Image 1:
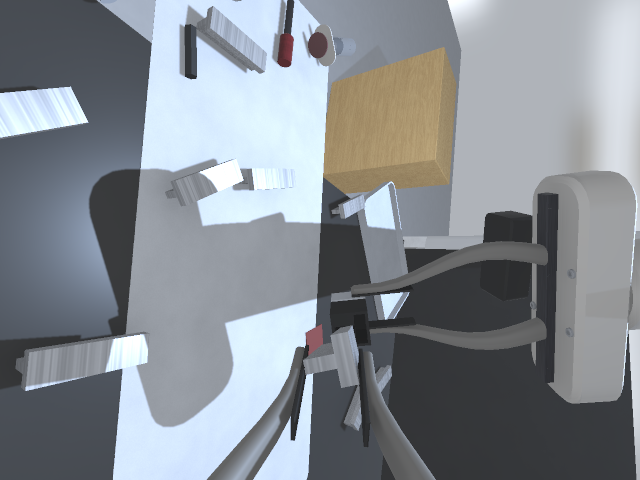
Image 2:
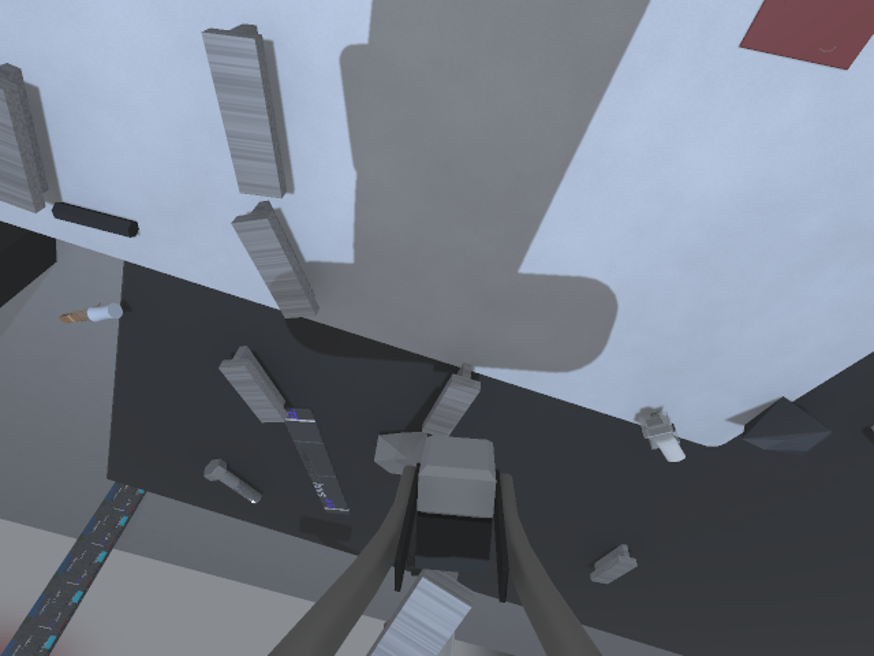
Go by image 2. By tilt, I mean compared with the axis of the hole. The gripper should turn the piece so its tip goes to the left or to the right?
So the tip goes to the left.
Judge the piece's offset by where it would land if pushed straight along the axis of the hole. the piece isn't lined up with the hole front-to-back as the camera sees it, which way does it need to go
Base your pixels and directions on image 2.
forward, toward the camera
